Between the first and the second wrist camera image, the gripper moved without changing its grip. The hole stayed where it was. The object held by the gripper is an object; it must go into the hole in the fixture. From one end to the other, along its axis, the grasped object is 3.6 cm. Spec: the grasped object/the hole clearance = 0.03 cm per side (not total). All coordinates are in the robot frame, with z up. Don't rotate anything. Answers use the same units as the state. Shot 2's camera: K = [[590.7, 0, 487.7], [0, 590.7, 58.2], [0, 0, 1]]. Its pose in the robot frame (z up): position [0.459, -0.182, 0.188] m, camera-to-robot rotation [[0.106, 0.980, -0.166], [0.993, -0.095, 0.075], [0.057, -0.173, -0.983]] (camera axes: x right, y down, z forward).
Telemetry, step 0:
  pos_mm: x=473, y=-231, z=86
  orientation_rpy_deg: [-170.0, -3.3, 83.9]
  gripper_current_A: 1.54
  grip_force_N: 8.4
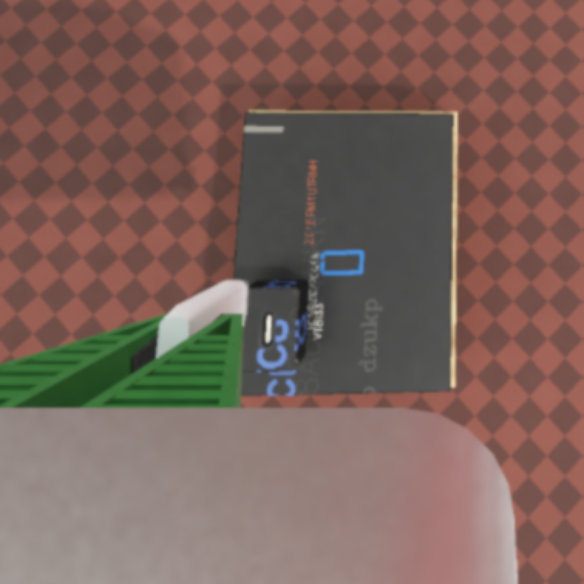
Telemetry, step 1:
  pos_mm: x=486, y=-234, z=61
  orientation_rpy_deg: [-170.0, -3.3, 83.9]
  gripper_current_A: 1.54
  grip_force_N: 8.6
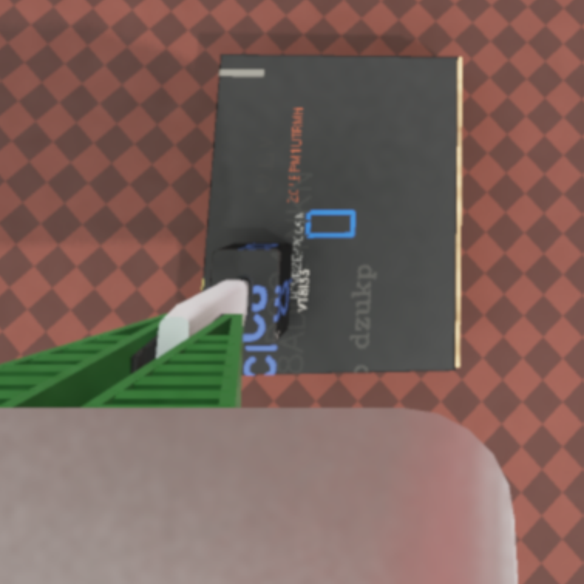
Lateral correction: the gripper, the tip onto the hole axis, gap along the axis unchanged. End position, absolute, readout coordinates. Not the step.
x=486, y=-234, z=61
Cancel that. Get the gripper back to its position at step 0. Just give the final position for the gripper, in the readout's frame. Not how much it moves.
x=473, y=-231, z=86
